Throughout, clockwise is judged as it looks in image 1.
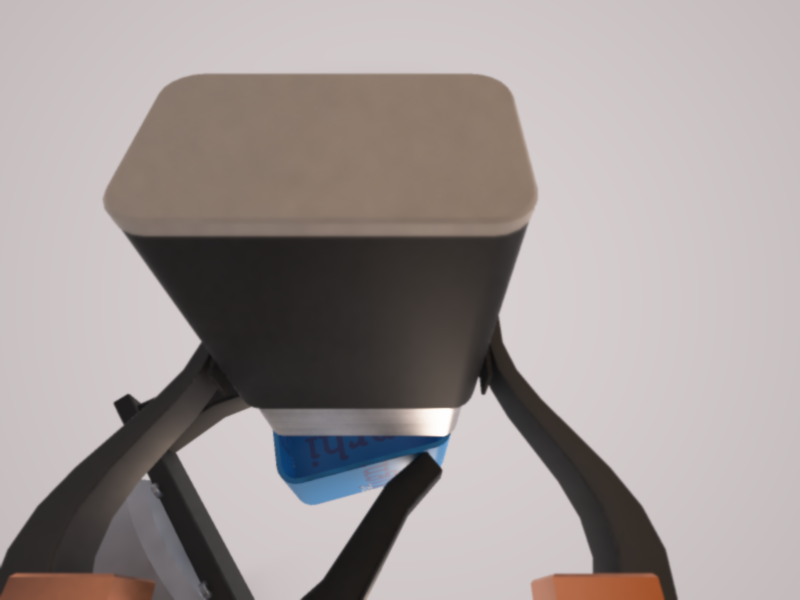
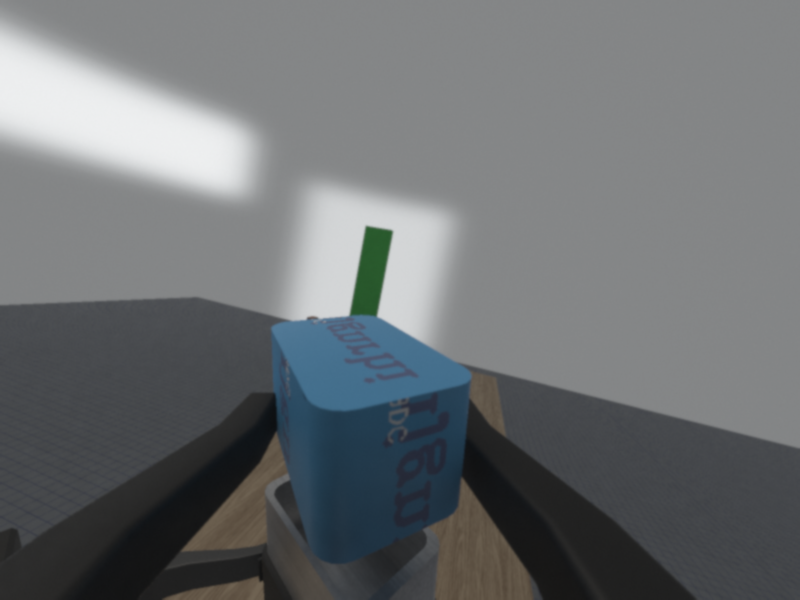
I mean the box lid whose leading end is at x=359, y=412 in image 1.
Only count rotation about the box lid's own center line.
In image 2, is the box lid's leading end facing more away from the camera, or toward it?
away
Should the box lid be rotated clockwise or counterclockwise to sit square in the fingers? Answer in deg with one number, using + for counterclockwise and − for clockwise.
25
